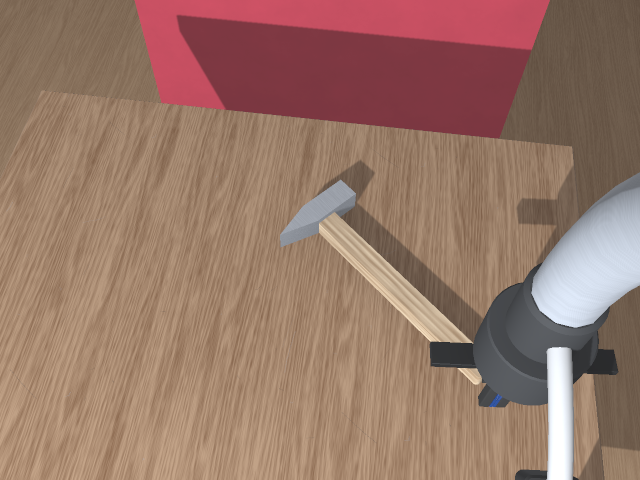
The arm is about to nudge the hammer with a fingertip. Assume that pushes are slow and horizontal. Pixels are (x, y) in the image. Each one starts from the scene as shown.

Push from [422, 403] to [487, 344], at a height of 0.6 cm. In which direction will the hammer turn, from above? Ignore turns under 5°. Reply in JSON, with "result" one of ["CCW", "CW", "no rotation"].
{"result": "CCW"}

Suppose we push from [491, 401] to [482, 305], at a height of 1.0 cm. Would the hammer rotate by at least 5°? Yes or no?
Yes

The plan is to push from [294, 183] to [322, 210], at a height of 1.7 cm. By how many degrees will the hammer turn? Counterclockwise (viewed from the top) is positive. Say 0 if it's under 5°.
0

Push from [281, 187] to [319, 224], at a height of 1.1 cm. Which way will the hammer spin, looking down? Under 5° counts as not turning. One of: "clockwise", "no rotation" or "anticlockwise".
anticlockwise

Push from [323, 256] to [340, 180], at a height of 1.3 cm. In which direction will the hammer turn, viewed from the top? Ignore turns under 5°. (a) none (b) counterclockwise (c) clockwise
b
